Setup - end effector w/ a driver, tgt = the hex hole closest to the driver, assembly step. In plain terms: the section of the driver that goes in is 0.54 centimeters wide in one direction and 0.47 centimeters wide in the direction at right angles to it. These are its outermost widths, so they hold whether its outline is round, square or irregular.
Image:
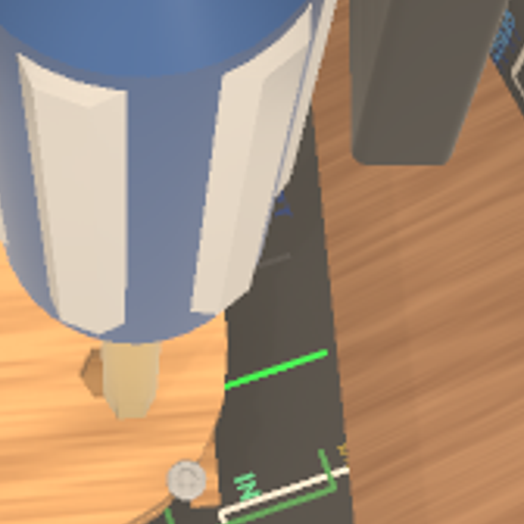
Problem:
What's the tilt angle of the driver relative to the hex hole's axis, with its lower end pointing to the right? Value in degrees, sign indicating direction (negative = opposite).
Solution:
0
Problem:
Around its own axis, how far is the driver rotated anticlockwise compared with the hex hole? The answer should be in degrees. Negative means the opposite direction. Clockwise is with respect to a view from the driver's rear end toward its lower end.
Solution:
-3
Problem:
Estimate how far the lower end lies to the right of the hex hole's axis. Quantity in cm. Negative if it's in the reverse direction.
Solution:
0.2
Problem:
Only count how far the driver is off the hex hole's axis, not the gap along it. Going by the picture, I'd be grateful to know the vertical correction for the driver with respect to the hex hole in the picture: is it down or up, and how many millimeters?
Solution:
Up, 3 mm
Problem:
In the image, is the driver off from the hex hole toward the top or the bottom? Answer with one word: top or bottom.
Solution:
bottom
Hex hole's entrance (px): [107, 371]
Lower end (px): [130, 396]
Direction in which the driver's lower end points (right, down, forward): [-0.01, 0.14, 0.99]
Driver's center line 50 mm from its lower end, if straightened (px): [135, 283]
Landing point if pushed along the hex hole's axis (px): [130, 396]
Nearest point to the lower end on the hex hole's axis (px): [107, 371]
